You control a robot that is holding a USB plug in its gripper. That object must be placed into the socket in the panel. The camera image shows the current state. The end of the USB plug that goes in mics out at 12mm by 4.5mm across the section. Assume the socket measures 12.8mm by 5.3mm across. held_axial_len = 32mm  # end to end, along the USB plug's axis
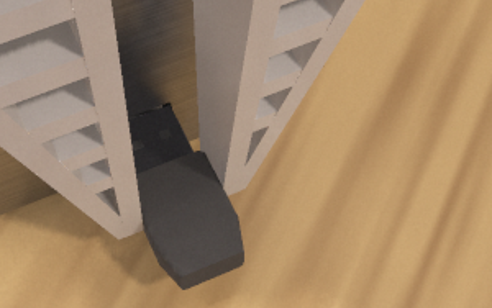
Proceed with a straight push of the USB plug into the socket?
Yes. It's lined up and straight, so guide it straight in.
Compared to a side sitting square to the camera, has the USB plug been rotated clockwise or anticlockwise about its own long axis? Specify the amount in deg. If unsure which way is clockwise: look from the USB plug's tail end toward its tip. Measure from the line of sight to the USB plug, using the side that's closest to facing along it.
9° clockwise
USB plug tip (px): (140, 122)
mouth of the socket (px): (140, 122)
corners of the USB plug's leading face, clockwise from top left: (108, 127), (170, 103), (171, 118), (111, 140)
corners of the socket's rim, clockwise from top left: (105, 126), (171, 101), (173, 117), (109, 142)
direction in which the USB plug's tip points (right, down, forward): [-0.40, -0.83, 0.40]
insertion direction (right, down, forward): [-0.40, -0.82, 0.40]
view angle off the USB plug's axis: 56°
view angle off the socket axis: 56°
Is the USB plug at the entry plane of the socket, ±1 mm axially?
yes
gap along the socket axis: 0.2 mm
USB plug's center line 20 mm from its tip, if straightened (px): (183, 210)
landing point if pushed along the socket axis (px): (140, 121)
